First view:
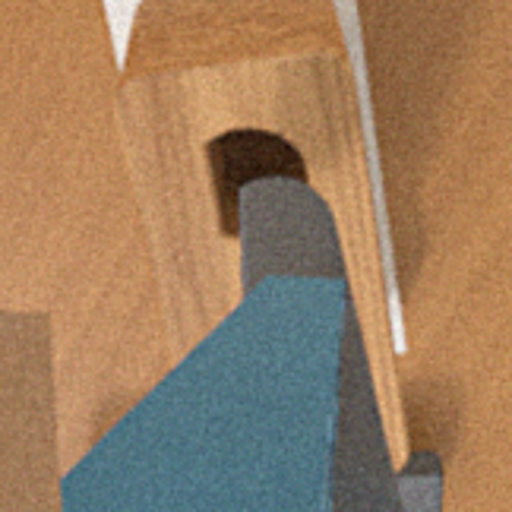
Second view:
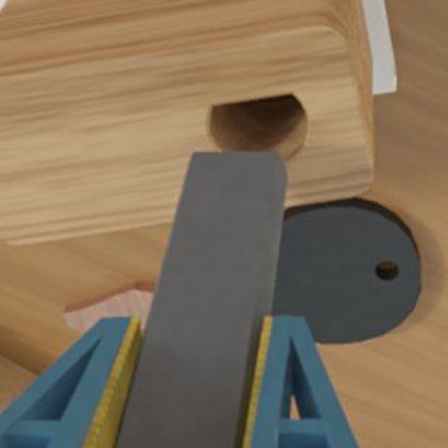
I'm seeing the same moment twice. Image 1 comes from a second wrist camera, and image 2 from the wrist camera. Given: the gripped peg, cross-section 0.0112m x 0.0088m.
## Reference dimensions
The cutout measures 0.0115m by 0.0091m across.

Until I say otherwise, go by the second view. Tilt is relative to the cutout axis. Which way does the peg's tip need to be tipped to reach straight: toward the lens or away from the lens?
Away from the lens, by 2°.

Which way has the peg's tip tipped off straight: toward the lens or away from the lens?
Toward the lens, by 2°.

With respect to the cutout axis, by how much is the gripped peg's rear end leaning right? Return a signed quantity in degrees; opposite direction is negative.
-1

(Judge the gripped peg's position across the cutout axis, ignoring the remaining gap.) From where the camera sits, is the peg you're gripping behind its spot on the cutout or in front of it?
Behind

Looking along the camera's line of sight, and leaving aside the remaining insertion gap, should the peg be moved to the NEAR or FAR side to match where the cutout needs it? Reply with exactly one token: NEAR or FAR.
NEAR

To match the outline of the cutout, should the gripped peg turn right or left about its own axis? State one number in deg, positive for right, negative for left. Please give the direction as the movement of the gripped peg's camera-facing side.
-10

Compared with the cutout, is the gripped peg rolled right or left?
Right

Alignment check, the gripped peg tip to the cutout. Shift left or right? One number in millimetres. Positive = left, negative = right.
-1

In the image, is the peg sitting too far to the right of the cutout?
No

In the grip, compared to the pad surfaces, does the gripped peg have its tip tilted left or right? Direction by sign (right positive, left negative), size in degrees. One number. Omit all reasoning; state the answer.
1
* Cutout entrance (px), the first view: (249, 185)
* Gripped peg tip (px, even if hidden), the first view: (275, 231)
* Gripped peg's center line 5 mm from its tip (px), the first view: (278, 254)
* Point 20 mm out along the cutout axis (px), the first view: (253, 272)
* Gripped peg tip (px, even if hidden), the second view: (237, 173)
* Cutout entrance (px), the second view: (258, 126)
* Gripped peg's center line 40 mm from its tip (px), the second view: (188, 425)
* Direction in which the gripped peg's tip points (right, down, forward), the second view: [0.02, -0.56, 0.83]
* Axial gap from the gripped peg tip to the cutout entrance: 7 mm
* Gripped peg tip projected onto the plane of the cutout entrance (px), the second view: (243, 143)
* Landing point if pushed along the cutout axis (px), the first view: (273, 203)

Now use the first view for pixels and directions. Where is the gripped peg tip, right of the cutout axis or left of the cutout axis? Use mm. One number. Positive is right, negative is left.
2

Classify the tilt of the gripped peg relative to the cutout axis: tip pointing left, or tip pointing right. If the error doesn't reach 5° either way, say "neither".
neither
